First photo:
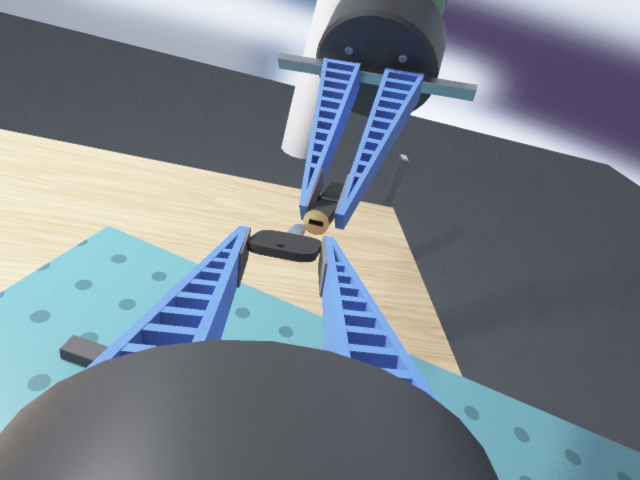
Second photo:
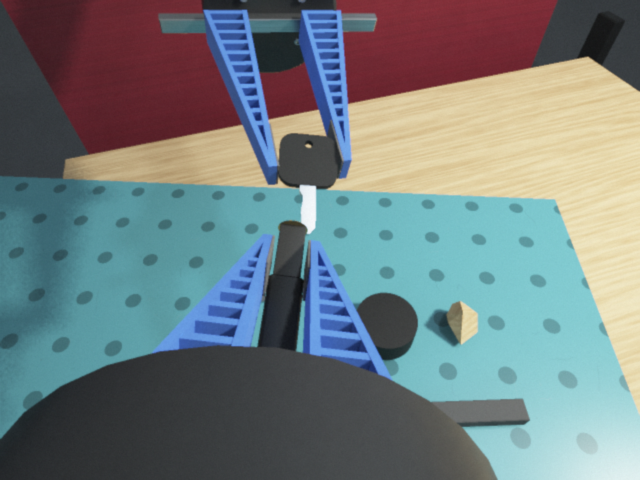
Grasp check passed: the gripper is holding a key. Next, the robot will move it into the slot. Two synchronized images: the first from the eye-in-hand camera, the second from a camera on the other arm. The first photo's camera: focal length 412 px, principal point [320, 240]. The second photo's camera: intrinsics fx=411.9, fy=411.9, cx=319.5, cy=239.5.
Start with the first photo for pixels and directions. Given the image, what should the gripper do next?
Tilt the key's rear end 6.9 degrees left and 10.3 degrees down in the image, pivoting on its tip. Shift the key 6.7 mm right and 2.6 mm up in the image. Then guide it straight in.
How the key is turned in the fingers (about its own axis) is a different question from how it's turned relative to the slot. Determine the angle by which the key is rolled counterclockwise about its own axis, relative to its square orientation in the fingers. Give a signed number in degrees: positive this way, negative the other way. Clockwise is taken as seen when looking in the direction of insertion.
-0.8
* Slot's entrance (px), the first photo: [315, 222]
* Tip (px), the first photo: [302, 226]
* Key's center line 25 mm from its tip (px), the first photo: [292, 237]
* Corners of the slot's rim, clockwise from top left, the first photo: [308, 218], [323, 221], [322, 227], [308, 223]
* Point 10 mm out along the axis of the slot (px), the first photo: [310, 230]
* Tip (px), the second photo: [306, 234]
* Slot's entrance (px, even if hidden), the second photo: [293, 229]
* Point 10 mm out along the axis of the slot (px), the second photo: [295, 210]
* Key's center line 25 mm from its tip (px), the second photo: [307, 184]
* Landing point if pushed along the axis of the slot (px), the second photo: [306, 235]
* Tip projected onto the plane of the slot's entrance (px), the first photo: [303, 226]
